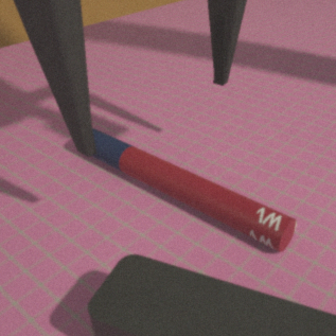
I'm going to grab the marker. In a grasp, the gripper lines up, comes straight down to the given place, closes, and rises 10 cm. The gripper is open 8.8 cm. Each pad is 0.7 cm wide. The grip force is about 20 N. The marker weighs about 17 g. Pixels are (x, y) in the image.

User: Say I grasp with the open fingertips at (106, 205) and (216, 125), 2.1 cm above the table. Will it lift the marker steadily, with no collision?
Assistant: No.
